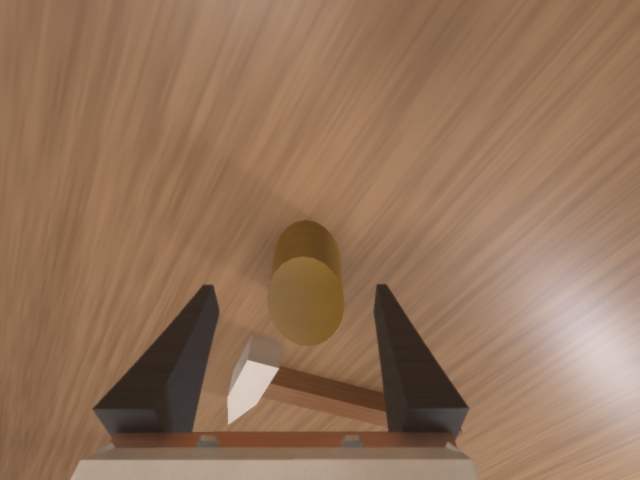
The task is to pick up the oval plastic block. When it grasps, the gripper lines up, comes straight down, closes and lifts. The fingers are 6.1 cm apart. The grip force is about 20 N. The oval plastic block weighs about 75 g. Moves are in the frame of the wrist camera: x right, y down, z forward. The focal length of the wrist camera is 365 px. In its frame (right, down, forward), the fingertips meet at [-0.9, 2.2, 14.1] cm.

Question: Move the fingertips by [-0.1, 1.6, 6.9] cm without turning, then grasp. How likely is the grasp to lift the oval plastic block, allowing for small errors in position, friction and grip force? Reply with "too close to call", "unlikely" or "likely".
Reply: too close to call

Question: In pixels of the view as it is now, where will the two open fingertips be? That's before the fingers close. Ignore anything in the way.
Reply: [249, 306] and [355, 305]

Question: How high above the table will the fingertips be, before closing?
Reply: 3.2 cm

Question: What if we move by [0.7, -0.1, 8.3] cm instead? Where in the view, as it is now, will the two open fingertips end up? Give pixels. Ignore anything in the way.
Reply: [266, 275] and [366, 274]

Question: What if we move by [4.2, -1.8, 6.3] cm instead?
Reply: [323, 247] and [432, 247]

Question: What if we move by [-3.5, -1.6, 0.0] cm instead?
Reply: [125, 255] and [283, 255]

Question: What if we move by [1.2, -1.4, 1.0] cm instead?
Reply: [252, 259] and [400, 258]

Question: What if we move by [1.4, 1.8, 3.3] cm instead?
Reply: [265, 325] and [393, 324]

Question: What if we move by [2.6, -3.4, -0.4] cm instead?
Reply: [283, 208] and [446, 208]

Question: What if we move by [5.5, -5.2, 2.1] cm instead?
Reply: [355, 172] and [493, 171]

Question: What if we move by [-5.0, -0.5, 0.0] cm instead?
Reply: [87, 284] and [245, 283]
